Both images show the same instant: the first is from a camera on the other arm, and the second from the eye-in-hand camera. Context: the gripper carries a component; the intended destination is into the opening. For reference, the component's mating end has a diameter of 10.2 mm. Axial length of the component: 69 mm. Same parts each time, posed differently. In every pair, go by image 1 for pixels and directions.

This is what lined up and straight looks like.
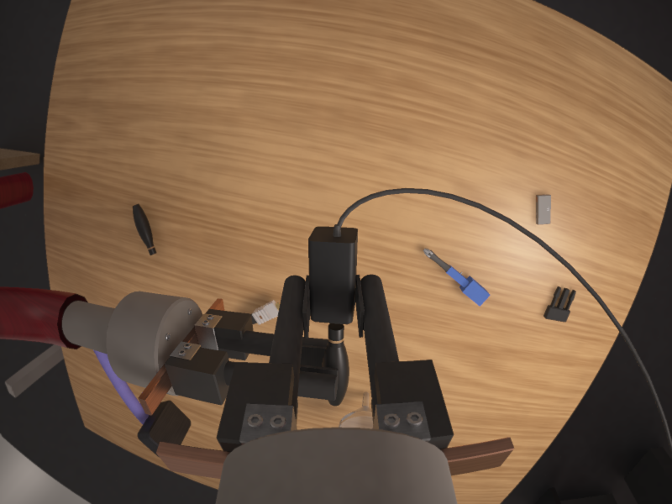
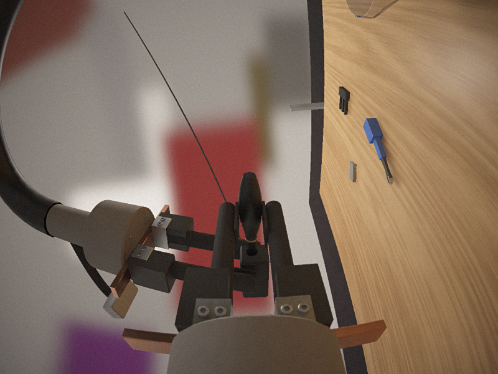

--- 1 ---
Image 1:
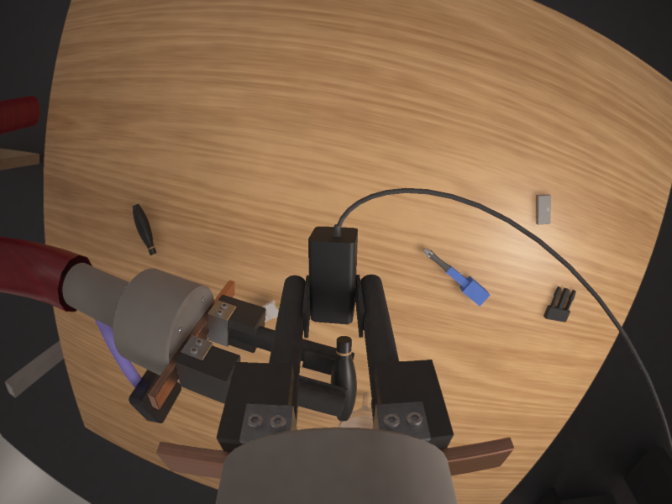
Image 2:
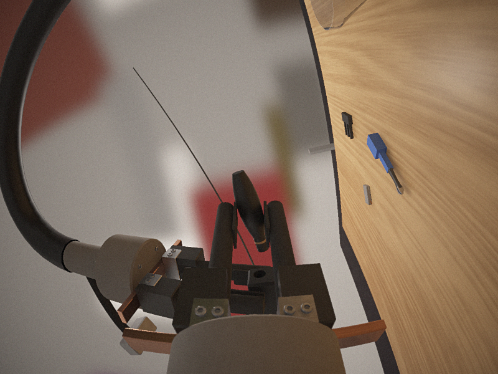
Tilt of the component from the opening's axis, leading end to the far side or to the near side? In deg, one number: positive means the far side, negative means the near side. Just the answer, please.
+8
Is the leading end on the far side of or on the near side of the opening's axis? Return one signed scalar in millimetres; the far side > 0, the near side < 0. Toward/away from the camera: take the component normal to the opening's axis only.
+6
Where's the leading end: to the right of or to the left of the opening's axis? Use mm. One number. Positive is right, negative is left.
+5
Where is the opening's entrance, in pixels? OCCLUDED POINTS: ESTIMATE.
[336, 315]
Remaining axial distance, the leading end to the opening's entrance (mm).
23 mm

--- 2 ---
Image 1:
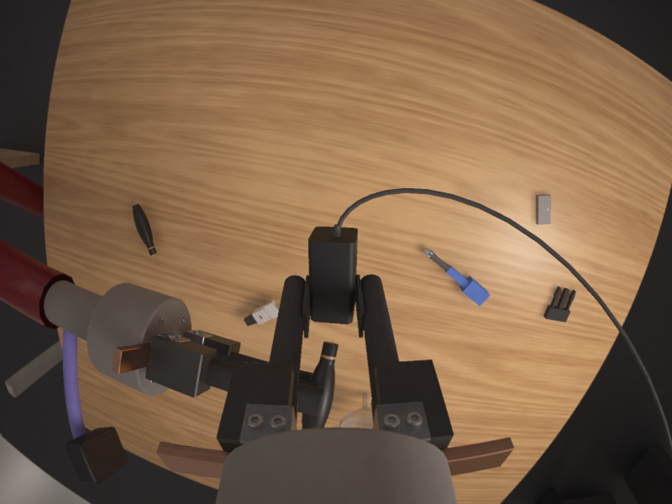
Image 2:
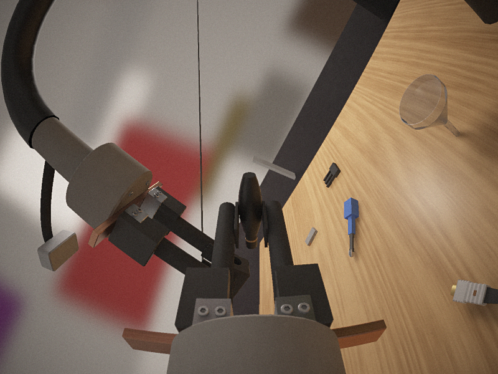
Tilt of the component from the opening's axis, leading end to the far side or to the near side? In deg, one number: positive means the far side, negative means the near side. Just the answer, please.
+30
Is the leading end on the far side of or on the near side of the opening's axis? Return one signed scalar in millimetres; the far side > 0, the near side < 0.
+3
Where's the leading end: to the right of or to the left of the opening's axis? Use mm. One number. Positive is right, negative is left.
-3
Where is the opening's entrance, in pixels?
[336, 315]
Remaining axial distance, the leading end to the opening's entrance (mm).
24 mm

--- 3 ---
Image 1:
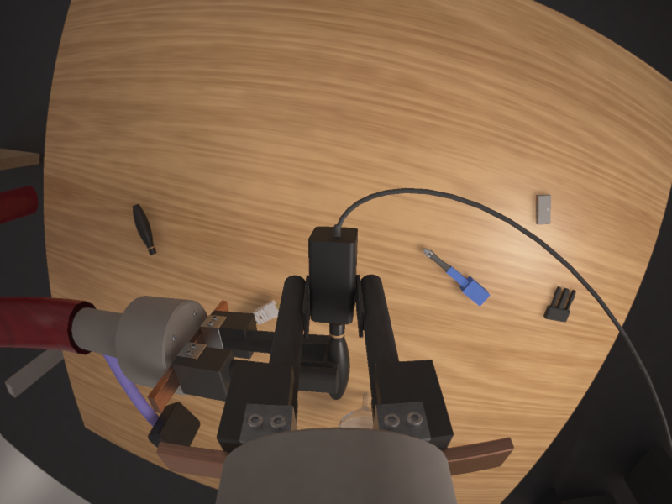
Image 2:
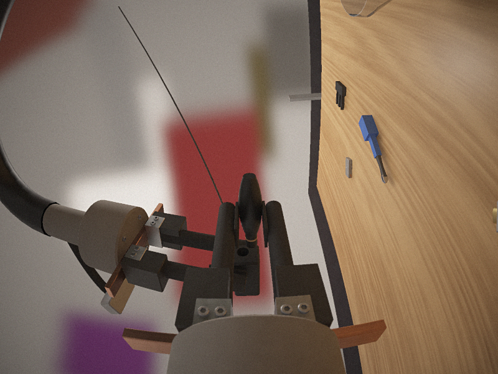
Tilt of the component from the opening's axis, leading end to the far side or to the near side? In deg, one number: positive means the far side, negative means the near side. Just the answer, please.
0
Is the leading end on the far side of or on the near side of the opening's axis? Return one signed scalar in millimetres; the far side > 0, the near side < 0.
+8
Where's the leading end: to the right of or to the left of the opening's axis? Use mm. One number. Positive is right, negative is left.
+1
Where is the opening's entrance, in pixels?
[336, 315]
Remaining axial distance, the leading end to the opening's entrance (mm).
10 mm

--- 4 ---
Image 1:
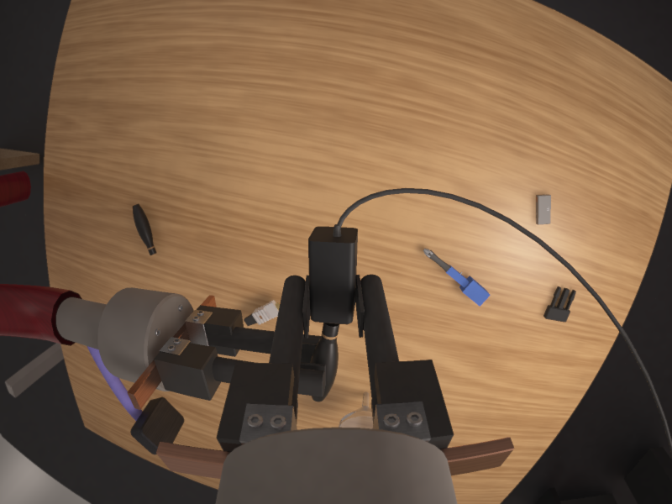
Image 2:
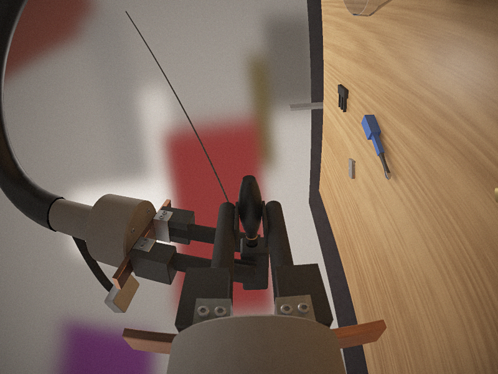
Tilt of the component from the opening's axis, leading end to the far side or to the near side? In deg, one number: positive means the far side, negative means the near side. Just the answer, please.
0
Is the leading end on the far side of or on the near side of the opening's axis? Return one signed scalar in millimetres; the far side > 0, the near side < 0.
0
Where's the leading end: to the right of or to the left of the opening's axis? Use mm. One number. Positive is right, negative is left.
-3
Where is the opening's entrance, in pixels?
[336, 315]
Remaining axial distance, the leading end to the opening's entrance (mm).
5 mm

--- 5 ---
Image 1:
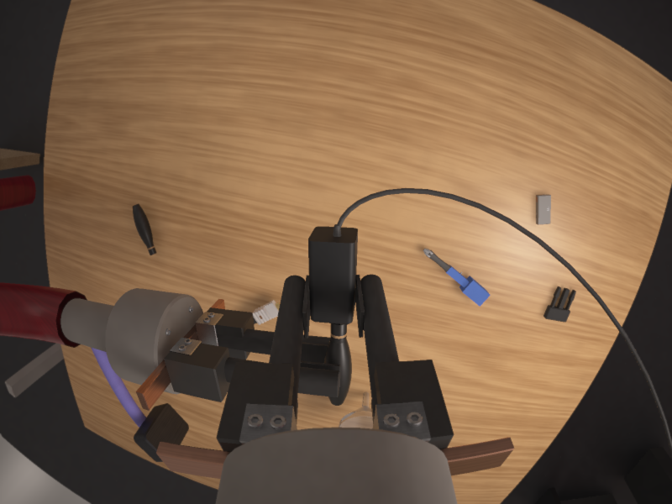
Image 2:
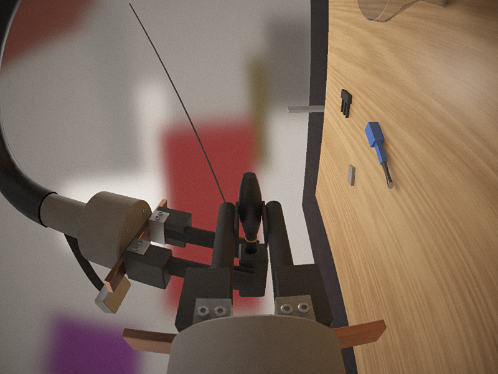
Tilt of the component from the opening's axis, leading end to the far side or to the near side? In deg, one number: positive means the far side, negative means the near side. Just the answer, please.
+3
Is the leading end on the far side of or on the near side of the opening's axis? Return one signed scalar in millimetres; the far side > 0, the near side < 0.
0
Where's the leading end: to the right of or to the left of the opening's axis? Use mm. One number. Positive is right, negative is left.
+2
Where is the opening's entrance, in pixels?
[336, 315]
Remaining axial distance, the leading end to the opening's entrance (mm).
4 mm
